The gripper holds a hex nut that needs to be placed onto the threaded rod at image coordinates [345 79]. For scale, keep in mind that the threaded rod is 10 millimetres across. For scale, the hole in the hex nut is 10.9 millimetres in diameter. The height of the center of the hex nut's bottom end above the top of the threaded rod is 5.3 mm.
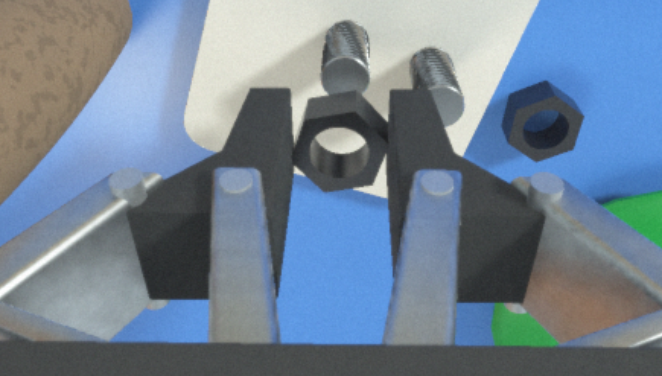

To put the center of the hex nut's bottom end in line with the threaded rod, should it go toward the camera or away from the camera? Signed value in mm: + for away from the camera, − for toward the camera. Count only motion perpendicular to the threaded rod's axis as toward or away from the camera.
-8.3

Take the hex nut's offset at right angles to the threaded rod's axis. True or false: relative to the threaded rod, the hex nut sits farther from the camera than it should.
True

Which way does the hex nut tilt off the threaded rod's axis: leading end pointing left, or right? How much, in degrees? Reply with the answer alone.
Right, 1°

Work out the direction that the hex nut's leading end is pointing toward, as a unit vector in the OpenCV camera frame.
[0.04, -0.48, 0.88]

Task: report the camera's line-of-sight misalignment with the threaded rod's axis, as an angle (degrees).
26°

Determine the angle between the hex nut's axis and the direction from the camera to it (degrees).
31°

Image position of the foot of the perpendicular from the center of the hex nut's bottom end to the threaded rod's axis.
(344, 91)
